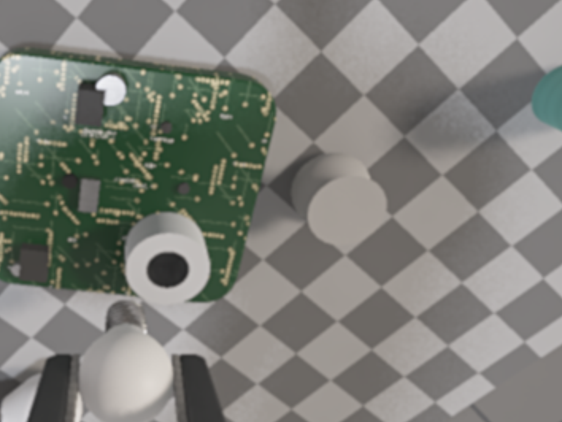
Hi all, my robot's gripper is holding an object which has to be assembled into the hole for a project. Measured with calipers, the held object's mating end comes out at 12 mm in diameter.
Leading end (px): (125, 315)
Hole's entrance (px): (167, 270)
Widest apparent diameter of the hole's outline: 44 px
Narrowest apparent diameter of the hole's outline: 37 px
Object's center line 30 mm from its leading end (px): (125, 387)
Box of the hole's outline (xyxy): [145, 251, 189, 288]
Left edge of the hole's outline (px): (145, 271)
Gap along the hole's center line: 3 mm
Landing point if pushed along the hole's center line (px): (125, 309)

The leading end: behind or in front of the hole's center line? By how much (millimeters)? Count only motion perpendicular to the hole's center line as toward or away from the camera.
Behind, 13 mm

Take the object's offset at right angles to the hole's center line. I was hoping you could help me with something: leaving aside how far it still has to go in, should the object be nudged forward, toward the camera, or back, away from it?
forward
